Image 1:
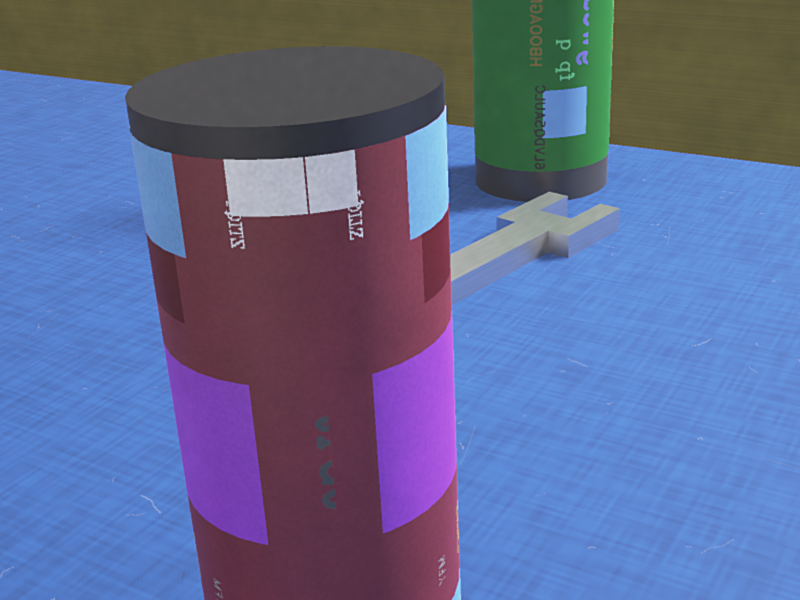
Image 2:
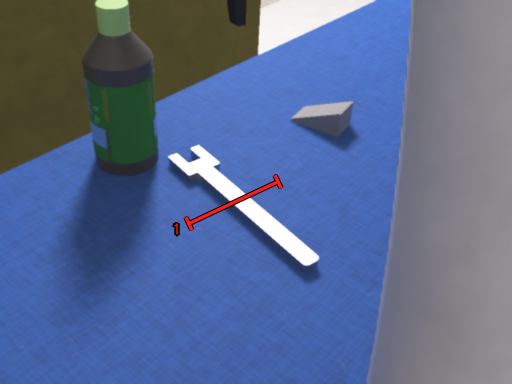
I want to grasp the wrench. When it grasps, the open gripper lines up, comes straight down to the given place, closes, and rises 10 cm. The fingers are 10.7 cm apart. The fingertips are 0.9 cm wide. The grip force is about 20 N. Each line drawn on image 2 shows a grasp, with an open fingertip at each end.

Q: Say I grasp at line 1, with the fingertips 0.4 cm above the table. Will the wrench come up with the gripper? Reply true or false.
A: true
